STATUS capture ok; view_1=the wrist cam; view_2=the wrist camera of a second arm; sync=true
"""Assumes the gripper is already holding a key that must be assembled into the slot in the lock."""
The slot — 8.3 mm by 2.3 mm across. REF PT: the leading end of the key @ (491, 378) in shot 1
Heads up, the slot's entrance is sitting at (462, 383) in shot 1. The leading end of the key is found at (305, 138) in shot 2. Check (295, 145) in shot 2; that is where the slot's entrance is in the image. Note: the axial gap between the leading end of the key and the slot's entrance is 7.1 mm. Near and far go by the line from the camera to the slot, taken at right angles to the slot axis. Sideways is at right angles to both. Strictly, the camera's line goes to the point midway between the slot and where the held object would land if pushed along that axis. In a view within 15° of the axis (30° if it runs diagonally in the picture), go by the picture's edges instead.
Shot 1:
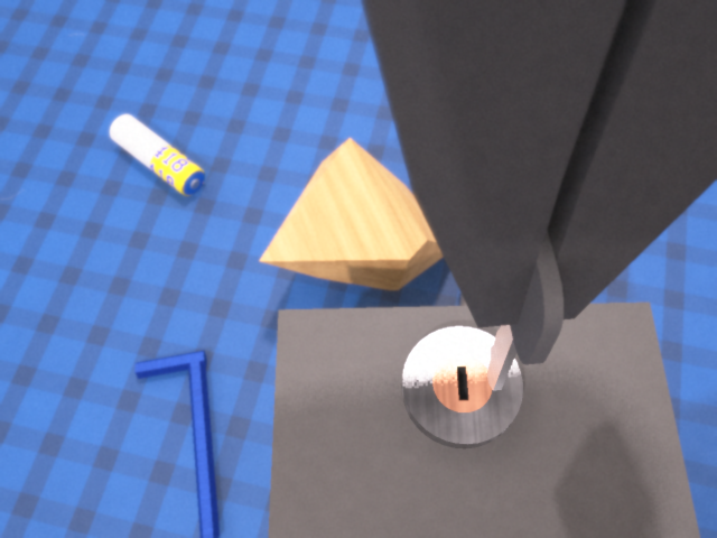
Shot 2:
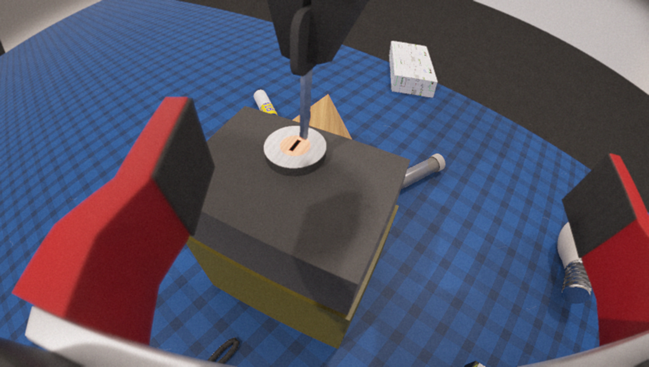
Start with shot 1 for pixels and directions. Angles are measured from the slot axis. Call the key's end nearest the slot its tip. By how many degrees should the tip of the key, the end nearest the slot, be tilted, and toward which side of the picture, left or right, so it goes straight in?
3° to the left

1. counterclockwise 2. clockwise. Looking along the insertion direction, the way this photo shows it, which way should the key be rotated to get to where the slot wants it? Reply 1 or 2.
2

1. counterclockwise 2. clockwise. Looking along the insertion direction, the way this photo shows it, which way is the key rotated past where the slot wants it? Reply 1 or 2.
1

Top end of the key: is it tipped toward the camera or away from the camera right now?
away

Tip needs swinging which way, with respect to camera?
Away from the camera.

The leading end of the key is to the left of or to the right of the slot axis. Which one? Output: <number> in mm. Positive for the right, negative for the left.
5
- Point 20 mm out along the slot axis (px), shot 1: (473, 356)
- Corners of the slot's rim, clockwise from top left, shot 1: (456, 366), (466, 365), (469, 400), (458, 400)
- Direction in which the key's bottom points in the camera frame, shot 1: [0.04, 0.51, 0.86]
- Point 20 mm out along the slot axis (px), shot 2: (293, 108)
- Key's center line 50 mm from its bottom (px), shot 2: (309, 22)
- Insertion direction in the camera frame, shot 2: [-0.03, 0.66, 0.75]
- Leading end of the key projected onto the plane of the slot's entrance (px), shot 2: (305, 150)
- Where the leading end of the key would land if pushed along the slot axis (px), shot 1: (487, 386)

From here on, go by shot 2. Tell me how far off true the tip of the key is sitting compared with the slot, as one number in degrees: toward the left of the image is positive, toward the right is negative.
2°

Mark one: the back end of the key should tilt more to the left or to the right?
left
